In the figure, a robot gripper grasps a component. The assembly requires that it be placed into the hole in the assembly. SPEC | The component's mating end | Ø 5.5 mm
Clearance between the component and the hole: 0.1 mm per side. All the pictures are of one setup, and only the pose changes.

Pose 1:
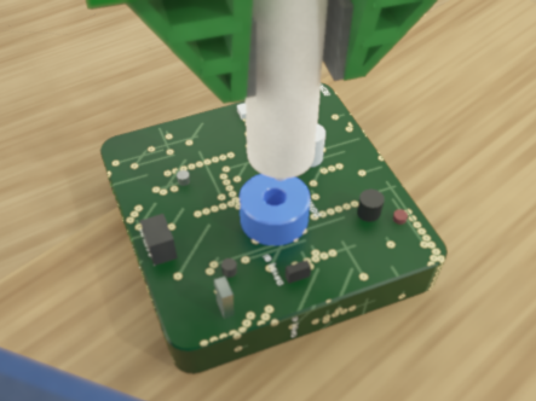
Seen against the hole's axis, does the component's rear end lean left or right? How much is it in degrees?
left, 1 degree
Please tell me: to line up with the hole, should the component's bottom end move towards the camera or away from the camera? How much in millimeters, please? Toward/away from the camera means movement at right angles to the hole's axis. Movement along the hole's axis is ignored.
towards, 0.3 mm
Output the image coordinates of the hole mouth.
(274, 196)
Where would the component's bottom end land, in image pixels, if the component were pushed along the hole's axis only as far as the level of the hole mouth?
(279, 195)
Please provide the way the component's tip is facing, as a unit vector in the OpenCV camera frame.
[0.03, 0.54, 0.84]

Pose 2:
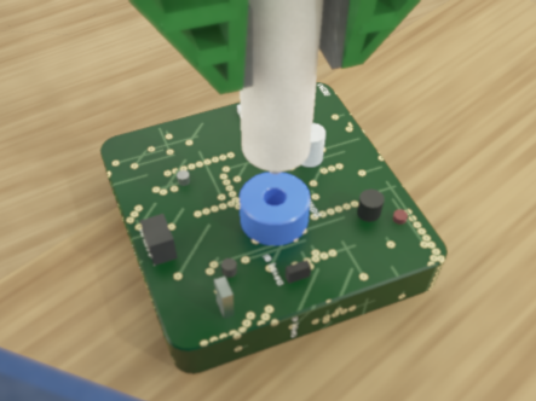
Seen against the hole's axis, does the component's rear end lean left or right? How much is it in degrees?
0 degrees
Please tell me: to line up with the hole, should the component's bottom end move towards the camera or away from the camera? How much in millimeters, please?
0.0 mm
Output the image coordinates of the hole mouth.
(274, 196)
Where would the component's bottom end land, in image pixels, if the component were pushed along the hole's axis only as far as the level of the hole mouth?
(274, 196)
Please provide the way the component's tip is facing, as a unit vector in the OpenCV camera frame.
[0.02, 0.55, 0.84]

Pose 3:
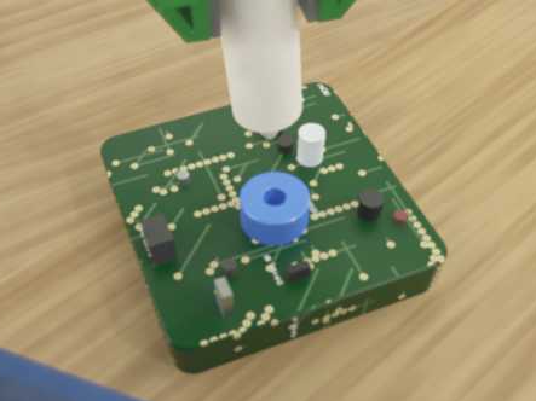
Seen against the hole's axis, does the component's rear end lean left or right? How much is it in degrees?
left, 5 degrees
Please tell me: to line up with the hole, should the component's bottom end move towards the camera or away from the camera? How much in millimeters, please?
towards, 4.0 mm
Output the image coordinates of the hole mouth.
(274, 196)
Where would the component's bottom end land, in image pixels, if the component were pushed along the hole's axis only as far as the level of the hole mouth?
(269, 184)
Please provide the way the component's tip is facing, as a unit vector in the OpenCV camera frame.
[0.10, 0.55, 0.83]

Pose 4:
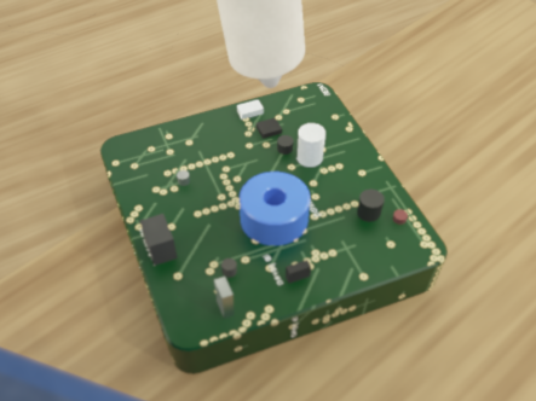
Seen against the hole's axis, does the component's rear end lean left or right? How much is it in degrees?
left, 7 degrees
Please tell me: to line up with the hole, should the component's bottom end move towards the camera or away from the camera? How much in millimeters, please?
towards, 3.7 mm
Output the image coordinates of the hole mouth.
(274, 196)
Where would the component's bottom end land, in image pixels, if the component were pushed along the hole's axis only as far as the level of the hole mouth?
(269, 185)
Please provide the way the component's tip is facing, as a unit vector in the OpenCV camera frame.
[0.14, 0.52, 0.84]
